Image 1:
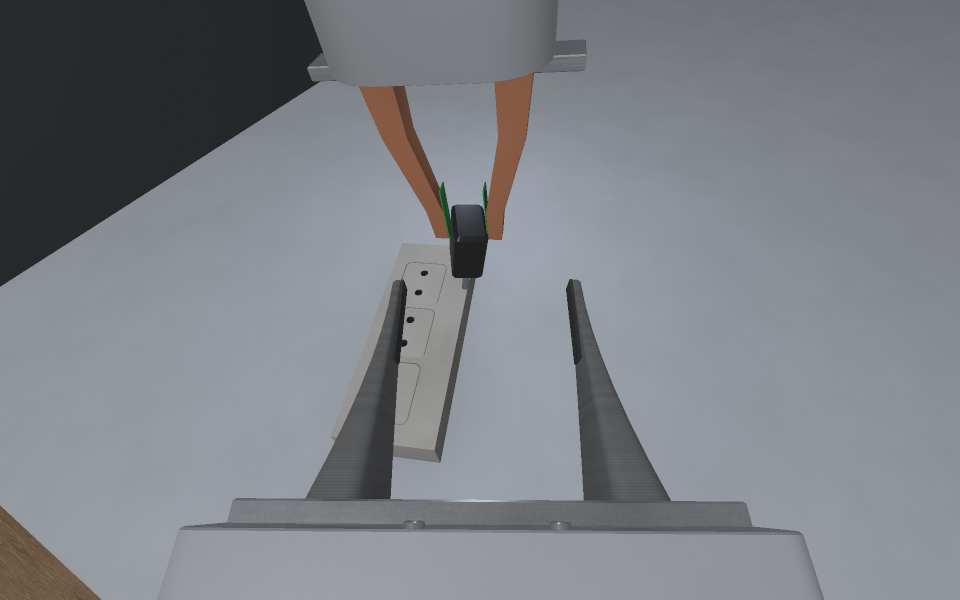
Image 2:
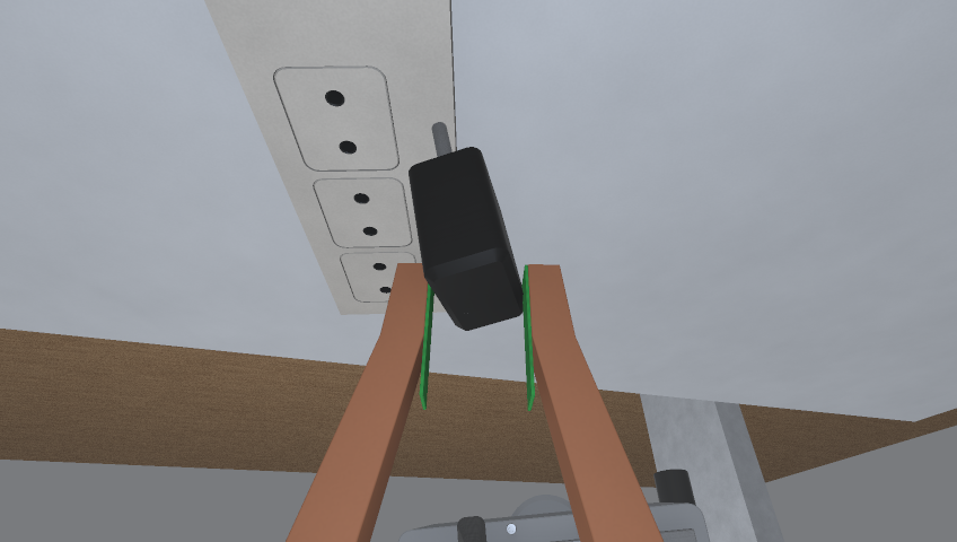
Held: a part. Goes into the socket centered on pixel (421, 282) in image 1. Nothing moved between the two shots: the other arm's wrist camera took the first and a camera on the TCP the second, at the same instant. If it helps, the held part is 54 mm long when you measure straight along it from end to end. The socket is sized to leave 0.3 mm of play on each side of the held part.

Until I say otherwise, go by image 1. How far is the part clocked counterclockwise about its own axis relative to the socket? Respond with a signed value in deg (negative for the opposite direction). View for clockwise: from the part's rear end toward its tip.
14

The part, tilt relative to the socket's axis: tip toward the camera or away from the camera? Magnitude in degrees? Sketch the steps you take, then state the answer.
Tip at (463,277)
50 mm back along its center line: (469,225)
If it were straight, that would be at (456,223)
The difference has a component of 3.1 px toward the camera
At about 1.1 px/mm, that's 3.1 / 1.1 = 2.8 mm
Its rear end leans asin(2.8 / 50) = 3° that way, so its tip points away from the camera
So: away, 3°

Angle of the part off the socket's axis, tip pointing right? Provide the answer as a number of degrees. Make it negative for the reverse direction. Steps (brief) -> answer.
Tip at (463,277)
50 mm back along its center line: (469,225)
If it were straight, that would be at (456,223)
The difference has a component of 11.5 px right
At about 1.63 px/mm, that's 11.5 / 1.63 = 7.1 mm
Its rear end leans asin(7.1 / 50) = 8° that way, so its tip points left
So: -8

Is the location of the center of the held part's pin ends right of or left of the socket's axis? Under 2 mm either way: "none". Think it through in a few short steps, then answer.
Tip at (463,277), socket at (421,282)
Gap along the axis ≈ 11.3 mm
Pushed straight in, it lands at (465,287)
Its miss has a component of 41.8 px right
Scale that way ≈ 1.35 px/mm
Offset = 41.8 / 1.35 = 31.0 mm
So: right

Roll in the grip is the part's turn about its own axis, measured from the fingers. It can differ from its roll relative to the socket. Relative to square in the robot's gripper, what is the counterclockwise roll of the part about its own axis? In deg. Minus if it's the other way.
14

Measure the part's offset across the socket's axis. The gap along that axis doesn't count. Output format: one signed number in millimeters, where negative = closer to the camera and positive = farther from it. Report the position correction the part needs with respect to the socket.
12.5
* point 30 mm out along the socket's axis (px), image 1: (414,254)
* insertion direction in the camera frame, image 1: [0.05, 0.61, 0.79]
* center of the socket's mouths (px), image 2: (341,124)
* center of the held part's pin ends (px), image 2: (448,150)
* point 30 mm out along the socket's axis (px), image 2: (328,194)
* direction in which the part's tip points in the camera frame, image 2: [-0.18, -0.81, 0.56]
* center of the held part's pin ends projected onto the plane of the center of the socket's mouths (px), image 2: (448,125)
